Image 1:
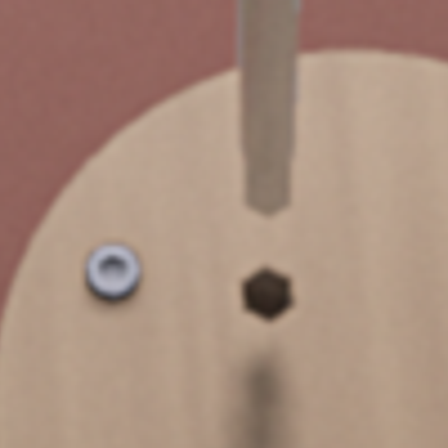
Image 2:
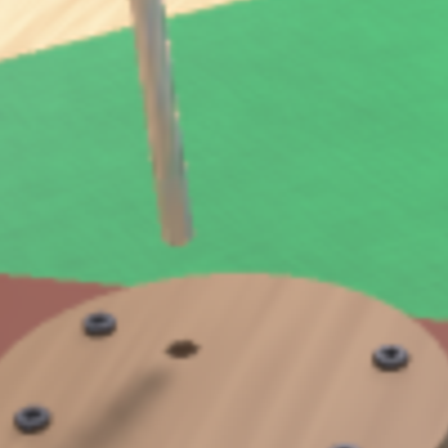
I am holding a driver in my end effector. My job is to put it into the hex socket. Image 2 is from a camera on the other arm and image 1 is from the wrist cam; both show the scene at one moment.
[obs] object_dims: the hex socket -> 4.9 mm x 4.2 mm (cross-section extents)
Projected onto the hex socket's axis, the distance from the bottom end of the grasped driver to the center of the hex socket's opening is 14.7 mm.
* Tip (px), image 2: (178, 240)

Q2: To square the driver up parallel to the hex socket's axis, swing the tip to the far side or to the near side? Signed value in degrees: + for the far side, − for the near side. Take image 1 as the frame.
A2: -1
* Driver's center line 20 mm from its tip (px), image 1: (268, 96)

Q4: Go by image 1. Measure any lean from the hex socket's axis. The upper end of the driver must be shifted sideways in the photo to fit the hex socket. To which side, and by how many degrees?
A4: Right, 3°

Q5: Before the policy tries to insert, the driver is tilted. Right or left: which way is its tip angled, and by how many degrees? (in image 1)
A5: Right, 3 degrees
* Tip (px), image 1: (268, 194)
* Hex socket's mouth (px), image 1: (267, 294)
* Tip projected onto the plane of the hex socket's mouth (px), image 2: (186, 336)
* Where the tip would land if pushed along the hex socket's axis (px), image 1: (257, 257)
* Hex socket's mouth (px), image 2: (182, 349)

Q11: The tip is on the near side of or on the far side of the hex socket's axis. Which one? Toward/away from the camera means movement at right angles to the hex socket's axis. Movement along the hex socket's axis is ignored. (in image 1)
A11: Far side

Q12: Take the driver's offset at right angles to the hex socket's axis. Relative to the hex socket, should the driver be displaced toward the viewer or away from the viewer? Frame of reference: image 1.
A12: Toward the viewer
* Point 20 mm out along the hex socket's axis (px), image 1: (283, 209)
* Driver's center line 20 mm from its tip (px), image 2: (159, 101)

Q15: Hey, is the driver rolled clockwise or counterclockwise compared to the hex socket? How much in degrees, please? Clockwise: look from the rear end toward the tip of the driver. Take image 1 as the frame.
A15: 5° clockwise

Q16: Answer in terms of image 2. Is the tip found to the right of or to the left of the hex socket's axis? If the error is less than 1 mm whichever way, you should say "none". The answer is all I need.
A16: none
